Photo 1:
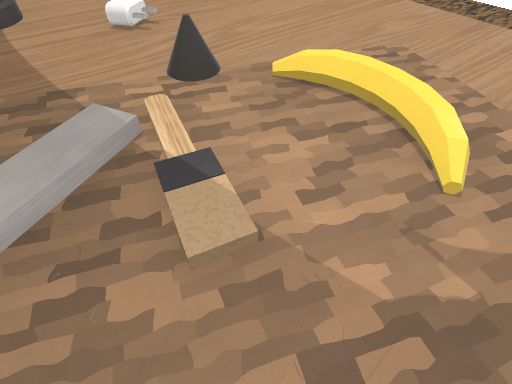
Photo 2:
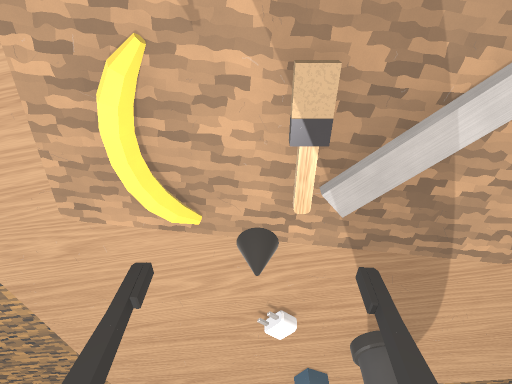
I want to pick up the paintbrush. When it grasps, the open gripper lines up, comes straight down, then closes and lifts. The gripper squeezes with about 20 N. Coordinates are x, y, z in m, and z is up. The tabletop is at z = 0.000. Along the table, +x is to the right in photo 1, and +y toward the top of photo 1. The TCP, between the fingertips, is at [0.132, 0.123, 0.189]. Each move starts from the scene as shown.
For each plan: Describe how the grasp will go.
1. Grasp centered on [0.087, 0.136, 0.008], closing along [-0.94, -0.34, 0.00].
It's held firmly, and lifts cleanly.
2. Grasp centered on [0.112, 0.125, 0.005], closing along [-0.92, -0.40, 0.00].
A finger hits the paintbrush on the way in.
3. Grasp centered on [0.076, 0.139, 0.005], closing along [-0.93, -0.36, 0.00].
It's held firmly, and lifts cleanly.
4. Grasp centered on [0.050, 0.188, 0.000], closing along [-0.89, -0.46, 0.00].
A finger hits the solid steel bar on the way in.
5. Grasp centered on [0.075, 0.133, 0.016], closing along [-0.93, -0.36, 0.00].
The fingers miss it, and close on air.
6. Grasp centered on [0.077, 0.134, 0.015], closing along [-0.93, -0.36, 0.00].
The fingers miss it, and close on air.
